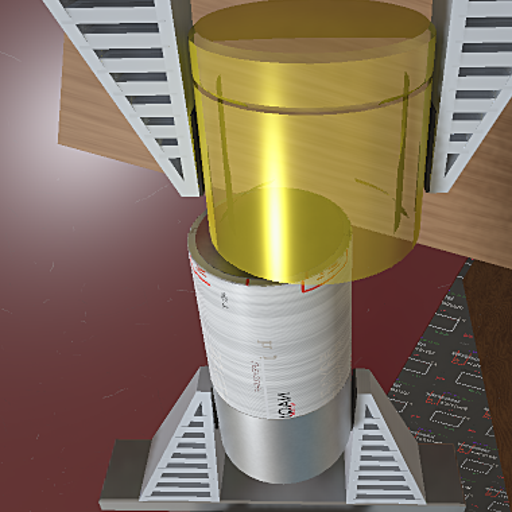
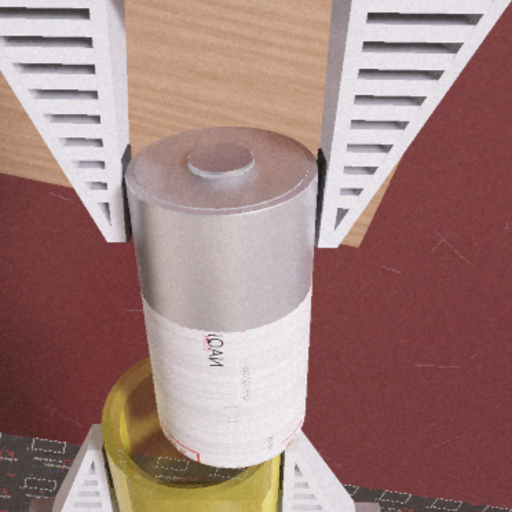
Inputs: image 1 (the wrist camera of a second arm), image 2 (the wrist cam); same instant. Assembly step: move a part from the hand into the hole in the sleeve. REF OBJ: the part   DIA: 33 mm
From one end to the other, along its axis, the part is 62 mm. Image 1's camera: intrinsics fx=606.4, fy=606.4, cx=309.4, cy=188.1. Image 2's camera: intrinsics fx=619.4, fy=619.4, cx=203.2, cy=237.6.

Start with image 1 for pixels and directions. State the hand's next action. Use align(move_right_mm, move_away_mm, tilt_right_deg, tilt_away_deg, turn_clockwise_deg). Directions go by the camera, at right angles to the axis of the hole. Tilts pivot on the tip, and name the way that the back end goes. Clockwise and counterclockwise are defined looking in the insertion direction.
align(9.0, -0.6, -1, -4, 0)
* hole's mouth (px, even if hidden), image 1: (314, 221)
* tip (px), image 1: (269, 229)
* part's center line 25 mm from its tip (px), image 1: (277, 320)
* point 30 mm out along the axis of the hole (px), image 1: (316, 336)
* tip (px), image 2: (231, 405)
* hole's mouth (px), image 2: (191, 412)
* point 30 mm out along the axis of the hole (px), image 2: (184, 319)
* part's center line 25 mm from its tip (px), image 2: (227, 322)
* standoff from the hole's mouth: 2.1 mm
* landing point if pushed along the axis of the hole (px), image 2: (231, 411)
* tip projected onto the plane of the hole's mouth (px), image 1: (269, 221)
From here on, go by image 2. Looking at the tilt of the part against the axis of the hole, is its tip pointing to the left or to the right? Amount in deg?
1° right
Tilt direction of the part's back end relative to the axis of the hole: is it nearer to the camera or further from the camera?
further
